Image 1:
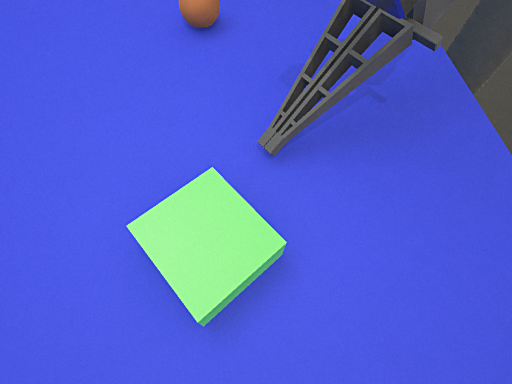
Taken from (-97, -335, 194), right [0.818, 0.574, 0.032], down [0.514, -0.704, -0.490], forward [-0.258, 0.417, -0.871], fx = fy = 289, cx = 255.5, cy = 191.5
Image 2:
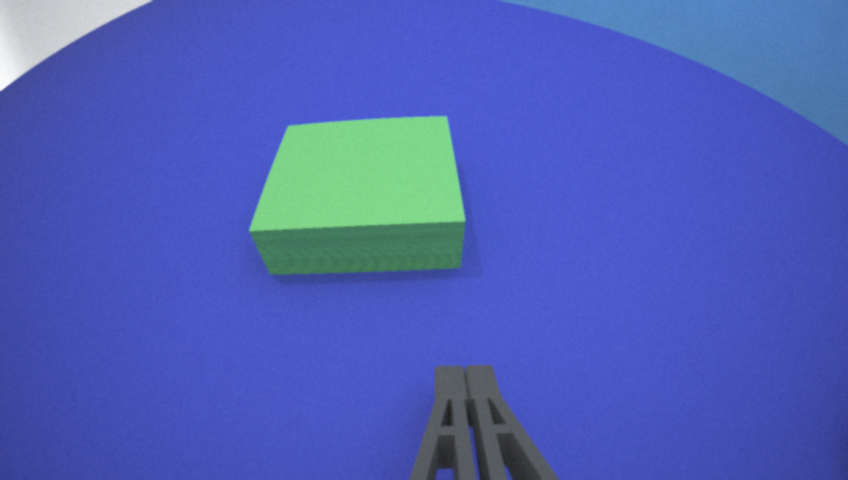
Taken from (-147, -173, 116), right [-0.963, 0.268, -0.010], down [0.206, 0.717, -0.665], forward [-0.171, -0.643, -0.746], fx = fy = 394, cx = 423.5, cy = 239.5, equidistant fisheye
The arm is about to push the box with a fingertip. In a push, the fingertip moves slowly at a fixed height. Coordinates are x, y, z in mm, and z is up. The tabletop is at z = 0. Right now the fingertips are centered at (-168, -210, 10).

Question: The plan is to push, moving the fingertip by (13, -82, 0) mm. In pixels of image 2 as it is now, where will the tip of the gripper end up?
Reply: (366, 198)

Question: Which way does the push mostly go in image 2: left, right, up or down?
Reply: up

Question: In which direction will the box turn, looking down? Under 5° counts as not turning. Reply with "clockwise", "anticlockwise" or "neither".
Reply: neither

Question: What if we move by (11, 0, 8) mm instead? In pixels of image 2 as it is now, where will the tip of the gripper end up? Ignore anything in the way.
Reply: (425, 380)
